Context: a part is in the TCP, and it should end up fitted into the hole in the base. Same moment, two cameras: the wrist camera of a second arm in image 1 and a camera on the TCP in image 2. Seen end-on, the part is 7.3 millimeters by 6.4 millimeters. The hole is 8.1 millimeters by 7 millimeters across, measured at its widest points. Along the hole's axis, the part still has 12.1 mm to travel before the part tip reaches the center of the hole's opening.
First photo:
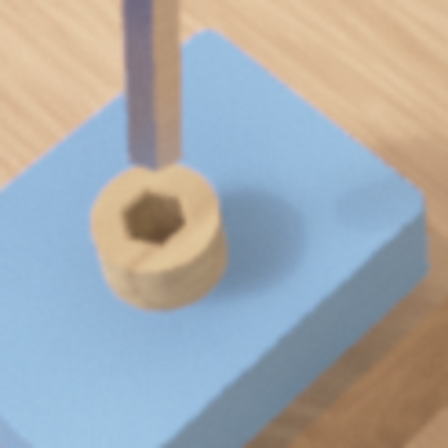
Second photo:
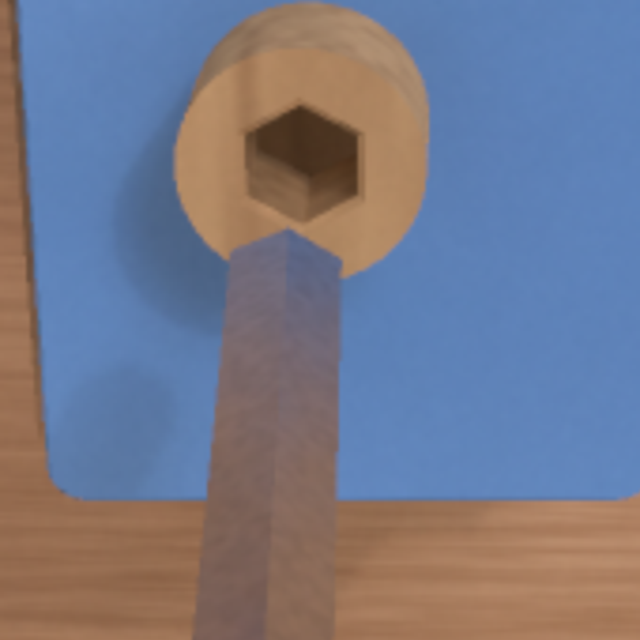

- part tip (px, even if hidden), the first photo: x=154, y=152
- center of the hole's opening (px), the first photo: x=155, y=216
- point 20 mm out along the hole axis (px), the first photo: x=131, y=124
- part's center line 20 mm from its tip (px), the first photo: x=151, y=31
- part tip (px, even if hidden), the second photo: x=284, y=276
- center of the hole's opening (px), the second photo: x=300, y=168
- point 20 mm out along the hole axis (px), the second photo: x=275, y=301
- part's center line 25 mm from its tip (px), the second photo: x=266, y=574
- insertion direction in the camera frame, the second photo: [0.00, -0.32, 0.95]
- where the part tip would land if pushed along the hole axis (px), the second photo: x=298, y=198
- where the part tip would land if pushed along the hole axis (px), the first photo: x=168, y=206
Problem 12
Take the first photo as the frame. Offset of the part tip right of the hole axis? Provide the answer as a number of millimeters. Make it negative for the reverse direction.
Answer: +2
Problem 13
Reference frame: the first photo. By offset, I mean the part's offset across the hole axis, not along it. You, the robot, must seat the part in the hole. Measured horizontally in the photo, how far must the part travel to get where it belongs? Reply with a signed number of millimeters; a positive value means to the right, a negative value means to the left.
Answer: -2 mm
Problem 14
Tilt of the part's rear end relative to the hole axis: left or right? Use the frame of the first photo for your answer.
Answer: right
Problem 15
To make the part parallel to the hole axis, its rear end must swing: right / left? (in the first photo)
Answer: left
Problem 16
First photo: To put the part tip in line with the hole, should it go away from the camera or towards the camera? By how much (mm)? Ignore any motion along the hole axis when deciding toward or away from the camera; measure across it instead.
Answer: towards, 1 mm
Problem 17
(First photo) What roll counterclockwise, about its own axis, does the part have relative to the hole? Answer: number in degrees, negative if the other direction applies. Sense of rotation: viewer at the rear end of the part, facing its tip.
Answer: -7
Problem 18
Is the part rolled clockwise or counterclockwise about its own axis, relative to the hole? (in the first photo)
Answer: clockwise
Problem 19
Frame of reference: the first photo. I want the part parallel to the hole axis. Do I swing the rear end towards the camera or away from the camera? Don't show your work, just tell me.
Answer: towards
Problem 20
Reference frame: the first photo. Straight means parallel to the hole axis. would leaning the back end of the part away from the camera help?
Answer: no
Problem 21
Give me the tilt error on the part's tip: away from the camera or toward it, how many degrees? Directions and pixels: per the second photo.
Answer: Toward the camera, 10°
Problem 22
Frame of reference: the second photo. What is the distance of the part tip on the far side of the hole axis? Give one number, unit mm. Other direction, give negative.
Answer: +2
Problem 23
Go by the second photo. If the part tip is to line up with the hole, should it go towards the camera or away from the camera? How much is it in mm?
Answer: towards, 2 mm
